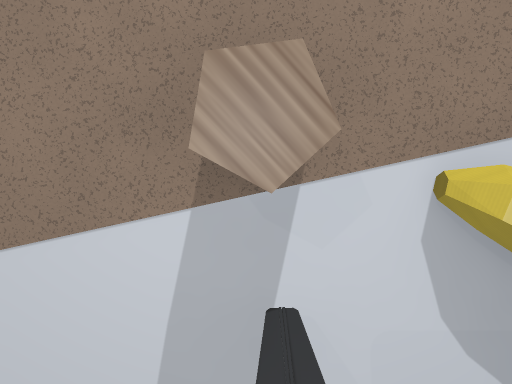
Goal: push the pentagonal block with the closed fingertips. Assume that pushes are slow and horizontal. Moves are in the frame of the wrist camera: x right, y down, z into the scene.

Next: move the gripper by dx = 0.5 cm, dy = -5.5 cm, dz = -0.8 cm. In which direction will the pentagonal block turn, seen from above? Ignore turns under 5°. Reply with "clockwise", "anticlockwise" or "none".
anticlockwise

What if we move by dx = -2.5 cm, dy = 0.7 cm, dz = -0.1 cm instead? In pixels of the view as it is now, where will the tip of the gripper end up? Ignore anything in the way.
[202, 334]

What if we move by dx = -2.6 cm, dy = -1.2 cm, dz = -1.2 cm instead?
[192, 282]
